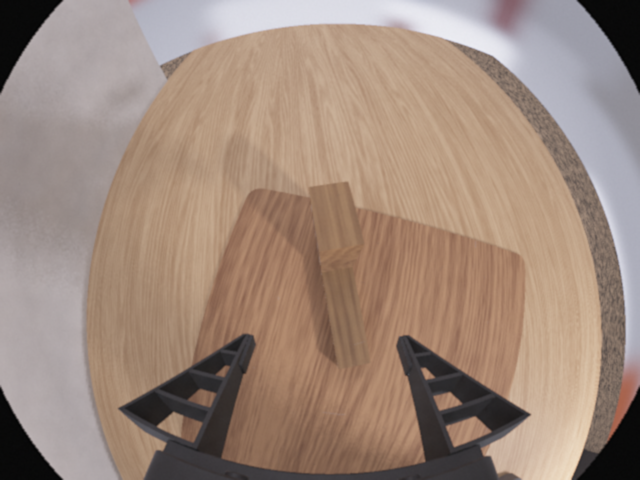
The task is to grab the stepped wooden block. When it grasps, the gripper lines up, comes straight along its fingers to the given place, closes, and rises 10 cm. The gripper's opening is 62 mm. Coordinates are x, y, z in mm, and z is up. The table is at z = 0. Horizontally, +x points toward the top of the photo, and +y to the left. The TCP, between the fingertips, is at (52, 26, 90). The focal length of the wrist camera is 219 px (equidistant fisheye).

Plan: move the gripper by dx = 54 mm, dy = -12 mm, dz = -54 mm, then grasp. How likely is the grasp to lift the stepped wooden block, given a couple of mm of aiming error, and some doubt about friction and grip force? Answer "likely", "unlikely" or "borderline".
likely
